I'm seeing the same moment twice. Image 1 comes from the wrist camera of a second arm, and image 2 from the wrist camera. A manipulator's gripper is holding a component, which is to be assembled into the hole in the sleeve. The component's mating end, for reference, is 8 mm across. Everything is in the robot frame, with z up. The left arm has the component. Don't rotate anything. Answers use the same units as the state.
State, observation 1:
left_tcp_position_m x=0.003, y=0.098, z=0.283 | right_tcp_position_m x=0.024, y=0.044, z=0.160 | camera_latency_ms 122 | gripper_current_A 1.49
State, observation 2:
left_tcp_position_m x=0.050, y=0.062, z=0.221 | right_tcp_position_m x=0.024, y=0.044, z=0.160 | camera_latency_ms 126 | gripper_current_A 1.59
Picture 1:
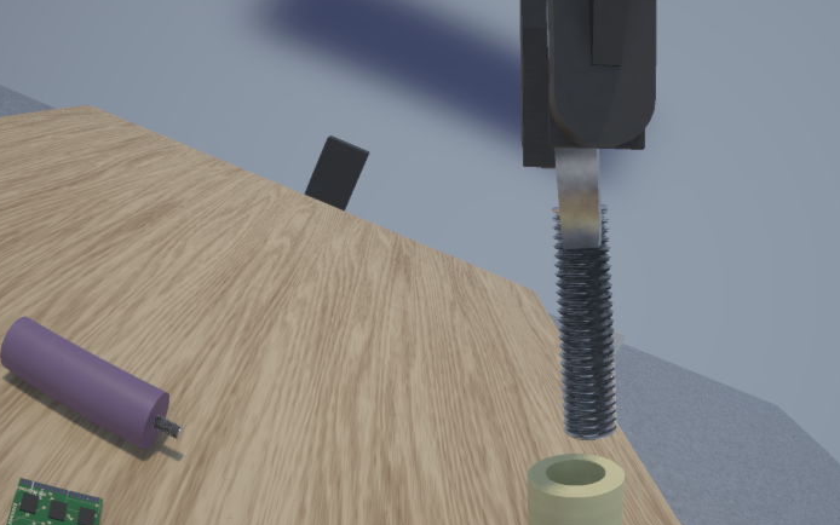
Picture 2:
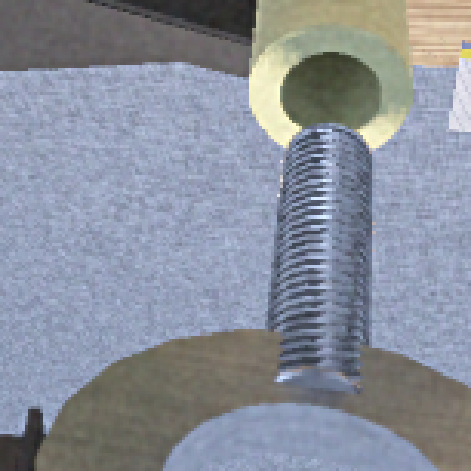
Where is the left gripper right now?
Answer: x=0.050, y=0.062, z=0.221
